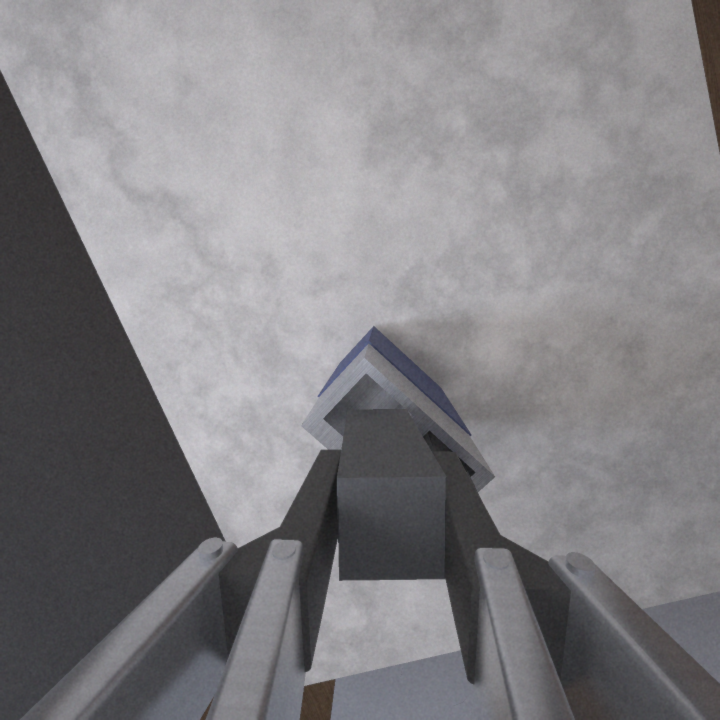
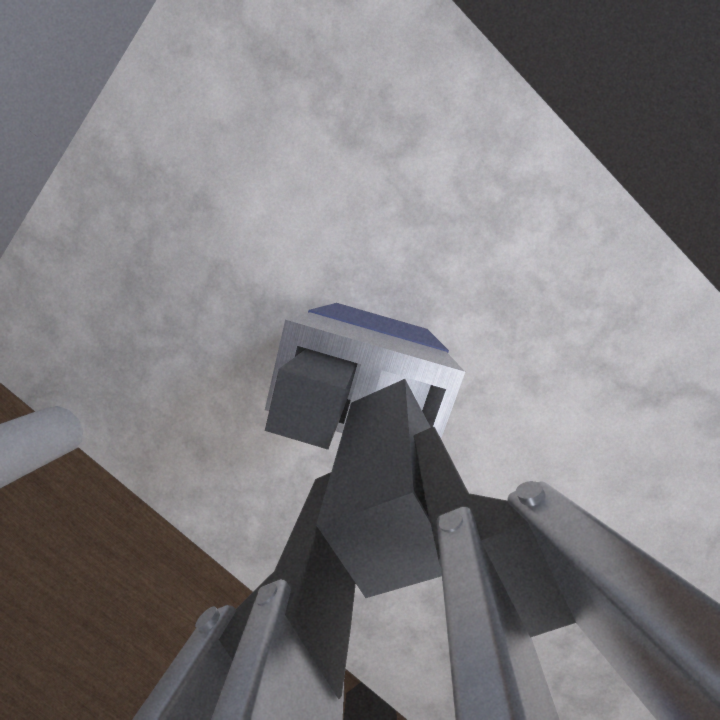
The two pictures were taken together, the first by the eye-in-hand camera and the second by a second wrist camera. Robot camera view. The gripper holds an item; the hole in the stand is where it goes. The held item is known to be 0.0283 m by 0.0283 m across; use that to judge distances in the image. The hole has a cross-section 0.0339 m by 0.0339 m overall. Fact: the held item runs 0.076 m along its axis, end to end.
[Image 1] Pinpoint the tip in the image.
[377, 437]
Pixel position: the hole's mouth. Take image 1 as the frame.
[368, 417]
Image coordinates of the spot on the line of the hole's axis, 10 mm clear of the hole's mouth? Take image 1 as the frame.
[367, 424]
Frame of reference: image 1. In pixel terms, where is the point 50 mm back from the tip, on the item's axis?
[384, 485]
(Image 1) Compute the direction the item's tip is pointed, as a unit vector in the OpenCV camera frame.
[0.00, -0.09, 1.00]
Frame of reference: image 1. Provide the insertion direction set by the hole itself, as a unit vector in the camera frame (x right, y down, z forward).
[0.07, -0.18, 0.98]
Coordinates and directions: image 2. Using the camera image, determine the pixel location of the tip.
[391, 415]
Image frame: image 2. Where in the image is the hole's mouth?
[404, 410]
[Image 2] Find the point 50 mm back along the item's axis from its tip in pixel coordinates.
[389, 484]
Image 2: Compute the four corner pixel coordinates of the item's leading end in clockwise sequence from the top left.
[351, 402], [405, 378], [431, 427], [378, 449]
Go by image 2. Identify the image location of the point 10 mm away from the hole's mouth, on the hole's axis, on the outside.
[404, 417]
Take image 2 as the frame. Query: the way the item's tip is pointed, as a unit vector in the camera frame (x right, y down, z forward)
[0.10, -0.31, 0.94]
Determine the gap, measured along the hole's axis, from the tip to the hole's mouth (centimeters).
1.35 cm
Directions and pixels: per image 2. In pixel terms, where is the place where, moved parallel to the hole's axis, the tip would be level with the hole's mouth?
[390, 405]
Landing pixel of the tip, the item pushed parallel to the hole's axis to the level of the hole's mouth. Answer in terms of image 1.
[377, 427]
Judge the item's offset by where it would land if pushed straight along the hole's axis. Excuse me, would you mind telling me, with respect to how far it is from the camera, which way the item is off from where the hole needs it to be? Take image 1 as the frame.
Too far from the camera
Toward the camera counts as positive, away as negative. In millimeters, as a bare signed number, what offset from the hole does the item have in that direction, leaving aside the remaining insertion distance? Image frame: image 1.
-4.7
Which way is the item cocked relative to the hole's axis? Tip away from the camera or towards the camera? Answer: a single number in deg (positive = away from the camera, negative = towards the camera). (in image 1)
6
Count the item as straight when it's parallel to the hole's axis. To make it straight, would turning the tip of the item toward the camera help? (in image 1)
Yes
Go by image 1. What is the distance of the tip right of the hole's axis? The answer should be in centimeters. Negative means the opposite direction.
0.54
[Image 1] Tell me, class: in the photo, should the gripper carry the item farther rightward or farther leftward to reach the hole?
It should carry it farther leftward.
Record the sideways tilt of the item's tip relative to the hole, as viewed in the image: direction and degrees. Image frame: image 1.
Left, 3°
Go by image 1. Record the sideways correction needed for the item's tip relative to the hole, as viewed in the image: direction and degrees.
Right, 3°
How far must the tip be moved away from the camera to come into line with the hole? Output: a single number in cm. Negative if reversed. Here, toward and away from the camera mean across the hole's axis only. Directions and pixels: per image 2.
0.29
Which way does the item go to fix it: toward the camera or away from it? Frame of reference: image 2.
Away from the camera, 2.9 mm.
